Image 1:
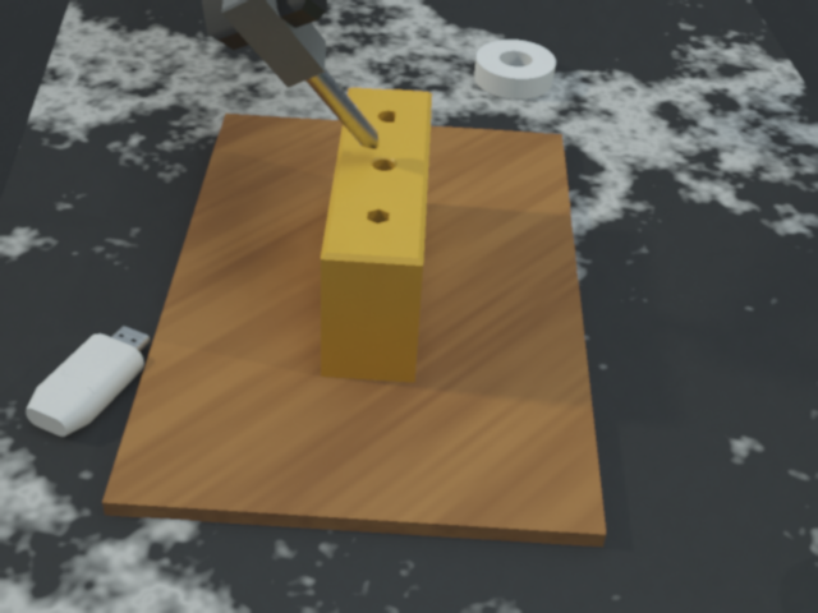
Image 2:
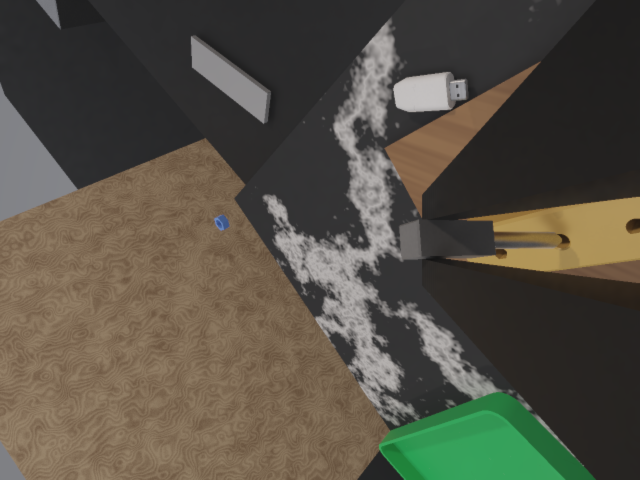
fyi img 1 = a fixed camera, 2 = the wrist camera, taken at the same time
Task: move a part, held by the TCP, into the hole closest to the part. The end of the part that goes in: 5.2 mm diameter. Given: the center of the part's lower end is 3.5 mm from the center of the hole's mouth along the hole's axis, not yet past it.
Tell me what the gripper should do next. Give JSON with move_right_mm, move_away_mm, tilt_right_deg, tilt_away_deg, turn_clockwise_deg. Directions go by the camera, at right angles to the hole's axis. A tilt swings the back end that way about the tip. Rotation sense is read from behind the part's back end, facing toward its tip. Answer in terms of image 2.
{"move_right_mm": 0.5, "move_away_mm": 2.9, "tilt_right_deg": 33, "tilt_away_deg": 10, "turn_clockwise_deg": 0}
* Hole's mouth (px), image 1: (383, 163)
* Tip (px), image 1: (375, 146)
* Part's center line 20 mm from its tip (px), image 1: (330, 93)
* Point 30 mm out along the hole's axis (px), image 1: (388, 50)
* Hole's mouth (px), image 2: (559, 241)
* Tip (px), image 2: (559, 240)
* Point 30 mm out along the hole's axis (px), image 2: (523, 292)
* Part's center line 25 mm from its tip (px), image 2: (495, 240)
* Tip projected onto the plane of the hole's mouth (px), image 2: (563, 234)
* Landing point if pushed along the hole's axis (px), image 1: (375, 158)
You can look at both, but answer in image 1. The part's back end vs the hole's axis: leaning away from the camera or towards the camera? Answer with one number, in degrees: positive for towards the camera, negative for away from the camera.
15
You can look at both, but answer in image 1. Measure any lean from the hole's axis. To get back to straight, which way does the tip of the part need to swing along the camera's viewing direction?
Toward the camera
